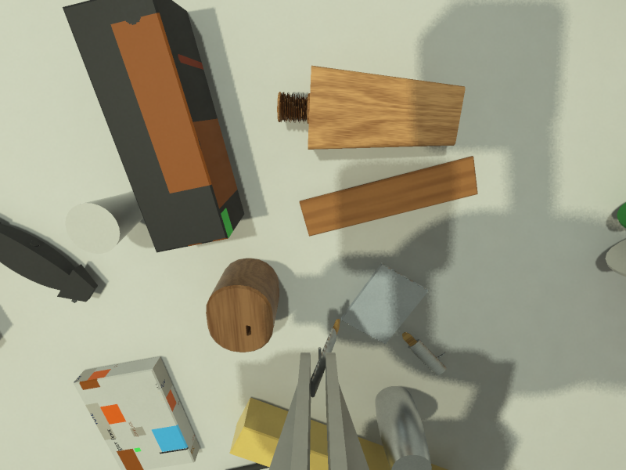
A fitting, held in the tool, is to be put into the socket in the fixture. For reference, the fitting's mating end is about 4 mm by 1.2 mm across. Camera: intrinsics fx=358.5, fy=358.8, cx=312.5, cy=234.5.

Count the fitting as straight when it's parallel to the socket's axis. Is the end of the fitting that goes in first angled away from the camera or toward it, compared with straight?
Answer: toward
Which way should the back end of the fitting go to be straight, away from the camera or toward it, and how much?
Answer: Toward the camera, 10 degrees.
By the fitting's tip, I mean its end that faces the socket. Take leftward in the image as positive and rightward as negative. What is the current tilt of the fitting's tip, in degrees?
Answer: -17°
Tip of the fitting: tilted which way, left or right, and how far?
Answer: 17° to the right
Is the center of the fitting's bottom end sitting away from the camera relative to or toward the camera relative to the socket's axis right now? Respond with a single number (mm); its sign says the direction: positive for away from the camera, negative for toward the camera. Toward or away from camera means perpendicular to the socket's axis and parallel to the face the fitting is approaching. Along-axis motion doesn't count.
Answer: -13.8
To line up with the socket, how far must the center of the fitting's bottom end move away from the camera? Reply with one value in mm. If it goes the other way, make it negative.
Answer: 13.8
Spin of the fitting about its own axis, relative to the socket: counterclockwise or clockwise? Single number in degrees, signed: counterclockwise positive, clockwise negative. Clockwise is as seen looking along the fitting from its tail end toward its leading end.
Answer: 0
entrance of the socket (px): [248, 330]
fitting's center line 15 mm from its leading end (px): [326, 352]
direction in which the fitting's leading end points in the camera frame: [0.32, -0.44, 0.84]
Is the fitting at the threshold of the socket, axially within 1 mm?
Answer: no
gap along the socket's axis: 8.7 mm
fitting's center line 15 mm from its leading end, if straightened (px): [342, 349]
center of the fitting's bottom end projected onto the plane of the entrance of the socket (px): [337, 307]
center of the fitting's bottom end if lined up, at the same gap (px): [244, 345]
